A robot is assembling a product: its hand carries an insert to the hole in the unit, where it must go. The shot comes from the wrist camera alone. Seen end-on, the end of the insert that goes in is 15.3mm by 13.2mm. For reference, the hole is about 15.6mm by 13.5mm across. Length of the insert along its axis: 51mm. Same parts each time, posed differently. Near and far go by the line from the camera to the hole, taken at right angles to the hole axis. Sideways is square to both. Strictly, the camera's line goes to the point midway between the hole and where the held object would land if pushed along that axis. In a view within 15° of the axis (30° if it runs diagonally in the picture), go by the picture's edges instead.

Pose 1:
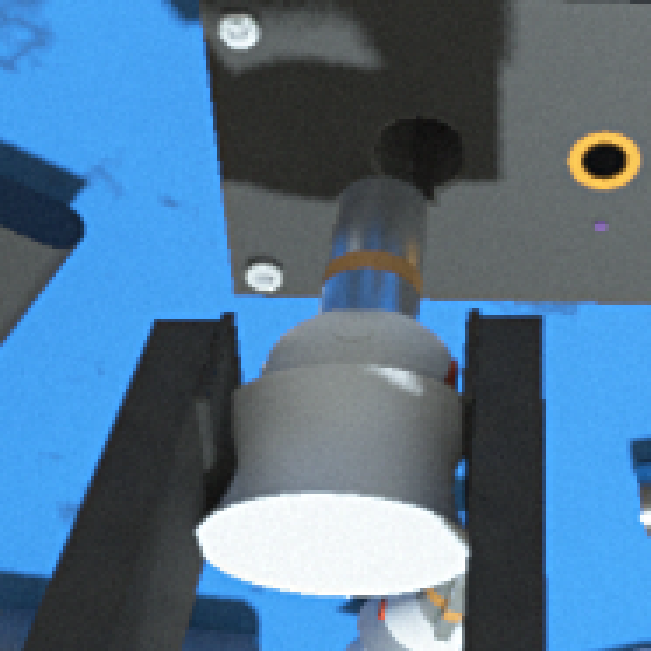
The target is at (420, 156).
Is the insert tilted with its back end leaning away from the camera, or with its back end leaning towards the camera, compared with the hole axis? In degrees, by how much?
away, 11.1°
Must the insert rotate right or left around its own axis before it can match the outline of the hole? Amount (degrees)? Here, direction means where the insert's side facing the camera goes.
right, 1.8°

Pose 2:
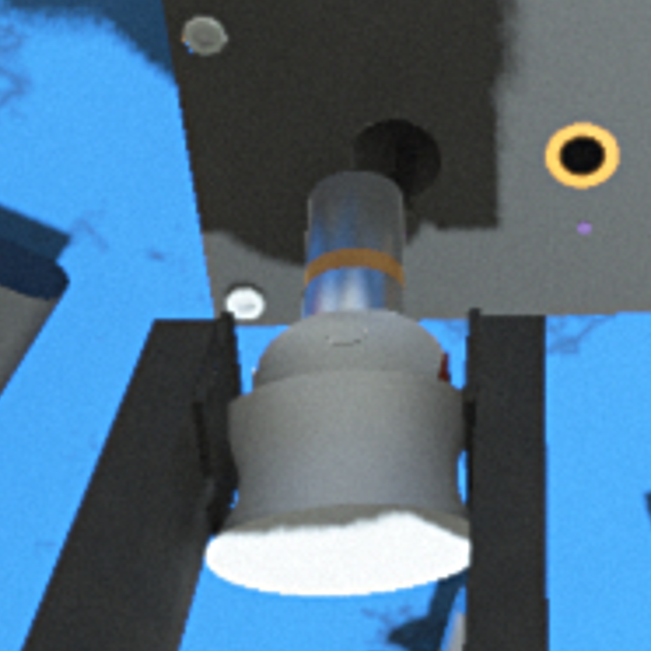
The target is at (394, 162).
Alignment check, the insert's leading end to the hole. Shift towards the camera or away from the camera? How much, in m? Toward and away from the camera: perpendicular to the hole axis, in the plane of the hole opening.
towards, 0.0013 m
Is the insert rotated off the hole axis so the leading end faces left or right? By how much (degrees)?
left, 8.2°
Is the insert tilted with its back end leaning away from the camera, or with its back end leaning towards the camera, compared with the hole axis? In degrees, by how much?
away, 19.8°
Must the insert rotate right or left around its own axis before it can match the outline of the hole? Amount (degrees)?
left, 1.8°

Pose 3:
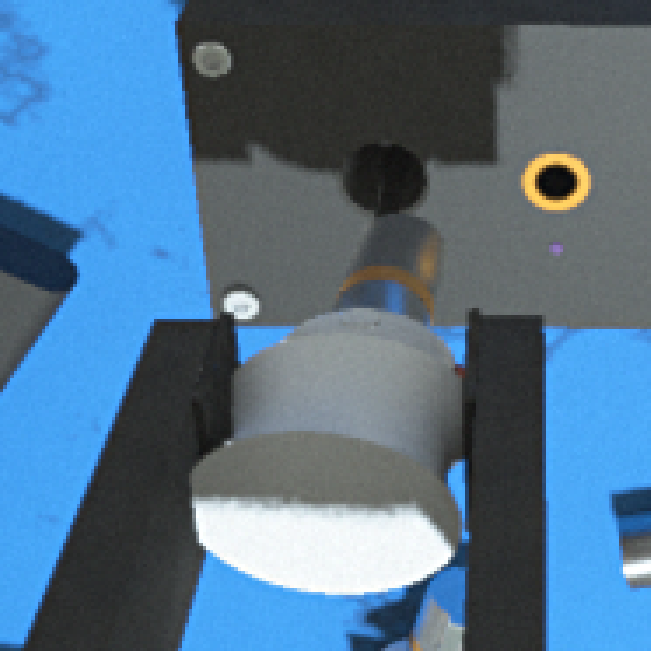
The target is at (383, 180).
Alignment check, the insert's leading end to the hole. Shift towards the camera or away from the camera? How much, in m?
away, 0.0029 m
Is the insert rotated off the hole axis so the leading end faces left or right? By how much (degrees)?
right, 3.8°
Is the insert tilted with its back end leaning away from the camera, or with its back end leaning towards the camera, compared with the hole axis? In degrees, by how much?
away, 1.9°
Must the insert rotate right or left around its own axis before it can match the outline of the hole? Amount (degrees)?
right, 0.4°

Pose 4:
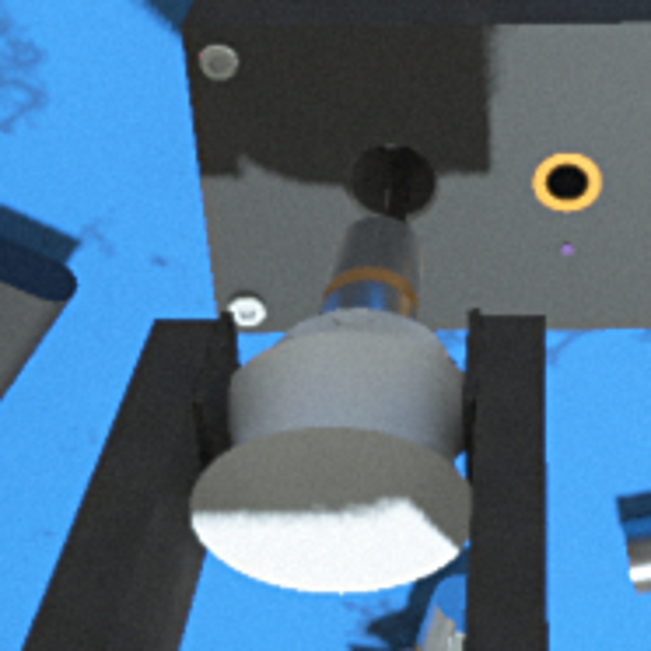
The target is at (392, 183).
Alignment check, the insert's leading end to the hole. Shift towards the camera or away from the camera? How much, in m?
0.0000 m
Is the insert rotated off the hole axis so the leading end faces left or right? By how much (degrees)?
0.0°
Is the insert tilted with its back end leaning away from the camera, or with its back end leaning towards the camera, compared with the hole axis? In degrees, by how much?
0.0°
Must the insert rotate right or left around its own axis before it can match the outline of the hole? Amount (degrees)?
0.0°

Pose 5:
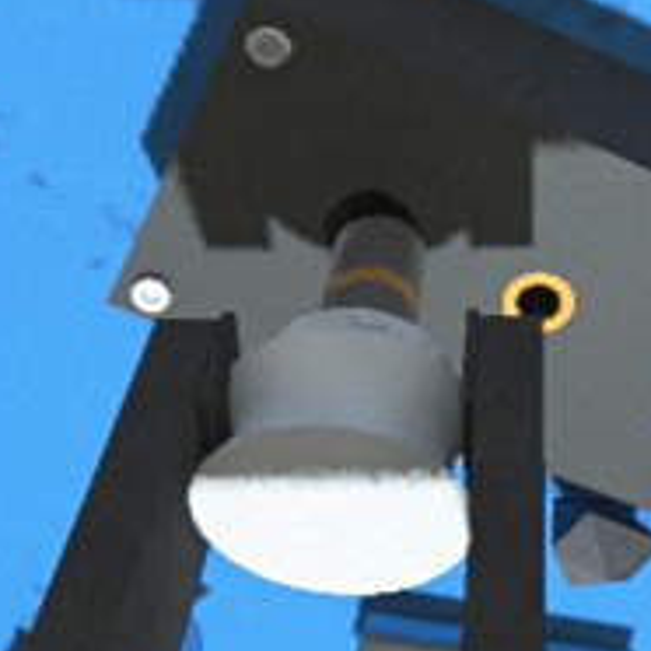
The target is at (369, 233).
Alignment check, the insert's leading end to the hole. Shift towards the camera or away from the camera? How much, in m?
towards, 0.0016 m
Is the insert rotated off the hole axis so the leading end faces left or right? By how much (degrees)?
left, 0.1°
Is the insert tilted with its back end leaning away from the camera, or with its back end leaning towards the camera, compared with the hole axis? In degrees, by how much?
away, 0.1°
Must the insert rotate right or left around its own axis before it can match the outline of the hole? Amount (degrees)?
right, 13.7°

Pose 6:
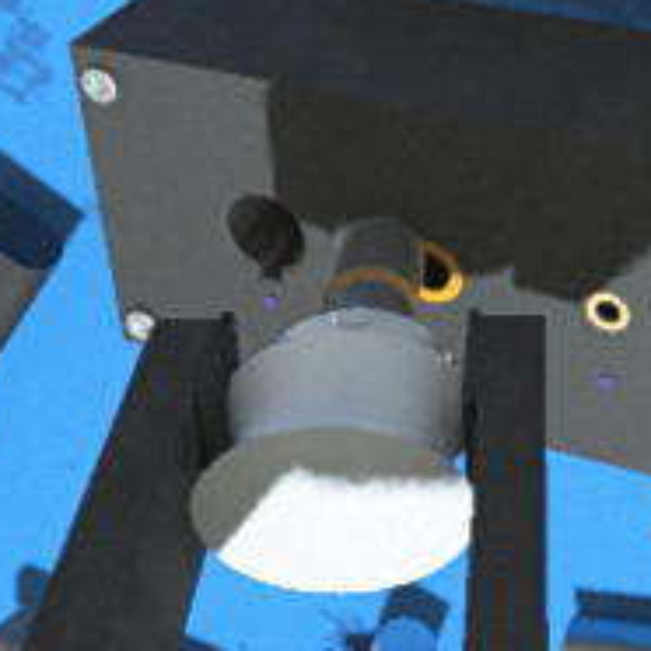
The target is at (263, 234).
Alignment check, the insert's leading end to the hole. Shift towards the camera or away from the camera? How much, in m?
away, 0.0154 m
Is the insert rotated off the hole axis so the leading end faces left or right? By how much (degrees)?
left, 15.3°
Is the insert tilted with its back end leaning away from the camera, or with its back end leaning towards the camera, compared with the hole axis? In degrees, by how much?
towards, 14.3°
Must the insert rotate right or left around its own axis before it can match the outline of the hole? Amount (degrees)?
0.0°

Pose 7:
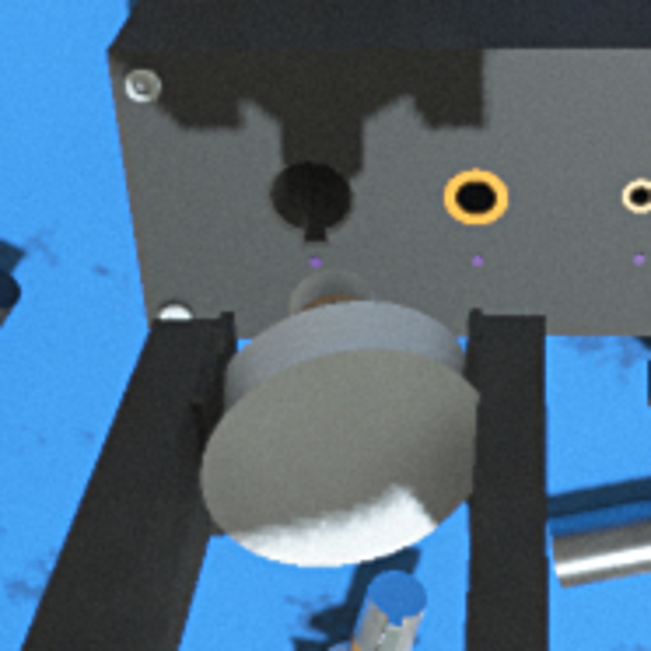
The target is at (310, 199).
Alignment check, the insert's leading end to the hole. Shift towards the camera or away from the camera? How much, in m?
away, 0.0025 m
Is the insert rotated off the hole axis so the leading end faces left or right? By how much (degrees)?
left, 5.2°
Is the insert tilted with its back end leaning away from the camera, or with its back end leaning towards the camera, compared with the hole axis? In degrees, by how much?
towards, 20.1°
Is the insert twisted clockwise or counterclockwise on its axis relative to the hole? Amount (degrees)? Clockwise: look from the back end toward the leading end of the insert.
counterclockwise, 7.7°
